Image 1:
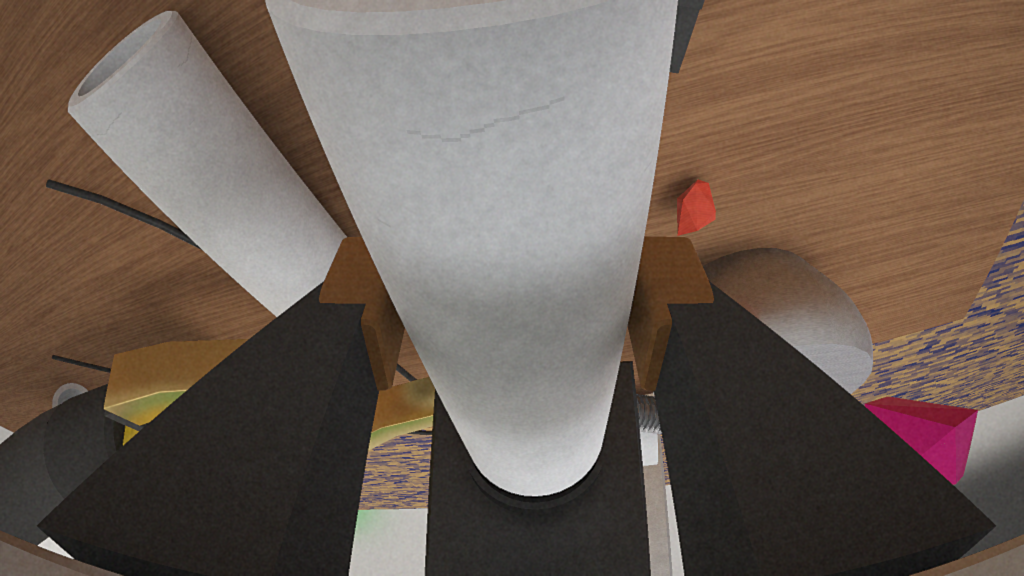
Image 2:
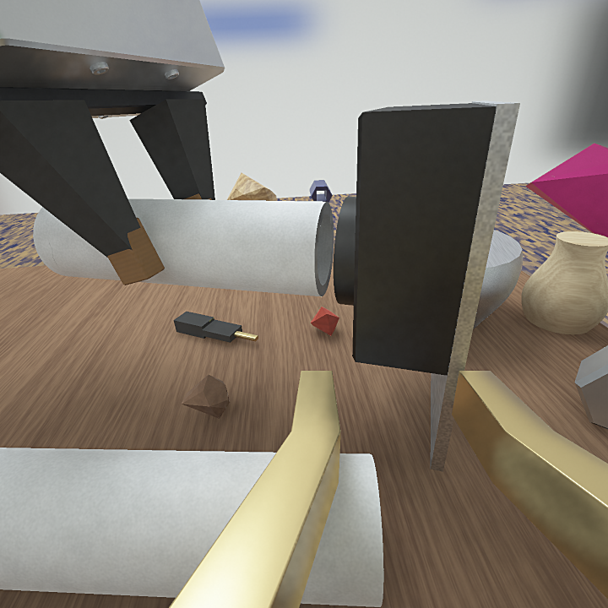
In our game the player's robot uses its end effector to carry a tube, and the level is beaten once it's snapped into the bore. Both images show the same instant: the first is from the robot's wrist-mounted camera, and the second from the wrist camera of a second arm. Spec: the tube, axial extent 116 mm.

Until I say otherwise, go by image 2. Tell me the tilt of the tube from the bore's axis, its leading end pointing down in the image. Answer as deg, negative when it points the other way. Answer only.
-1
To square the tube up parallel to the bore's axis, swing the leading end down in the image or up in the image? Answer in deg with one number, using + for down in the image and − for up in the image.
+1
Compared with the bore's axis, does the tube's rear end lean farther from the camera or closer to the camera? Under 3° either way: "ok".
ok
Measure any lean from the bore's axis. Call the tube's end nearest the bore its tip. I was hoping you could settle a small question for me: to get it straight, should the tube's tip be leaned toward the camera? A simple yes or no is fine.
Yes
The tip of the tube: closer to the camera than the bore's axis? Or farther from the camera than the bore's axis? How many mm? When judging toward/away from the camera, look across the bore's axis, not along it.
0 mm
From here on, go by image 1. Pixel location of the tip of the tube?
(534, 429)
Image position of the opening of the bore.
(534, 438)
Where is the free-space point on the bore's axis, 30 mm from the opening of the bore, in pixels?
(534, 394)
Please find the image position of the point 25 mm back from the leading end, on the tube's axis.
(529, 390)
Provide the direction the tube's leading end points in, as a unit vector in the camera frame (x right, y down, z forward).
[0.07, 0.57, 0.82]
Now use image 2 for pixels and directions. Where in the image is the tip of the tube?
(325, 250)
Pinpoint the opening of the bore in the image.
(345, 251)
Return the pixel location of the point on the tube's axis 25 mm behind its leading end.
(261, 247)
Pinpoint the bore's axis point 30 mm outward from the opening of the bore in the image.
(267, 246)
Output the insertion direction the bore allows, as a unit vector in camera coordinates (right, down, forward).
[0.96, 0.10, -0.28]
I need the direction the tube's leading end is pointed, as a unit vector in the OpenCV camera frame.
[0.97, 0.08, -0.25]
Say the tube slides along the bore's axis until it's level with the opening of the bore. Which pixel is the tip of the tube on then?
(345, 251)
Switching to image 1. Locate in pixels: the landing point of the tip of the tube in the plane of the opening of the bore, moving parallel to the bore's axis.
(534, 438)
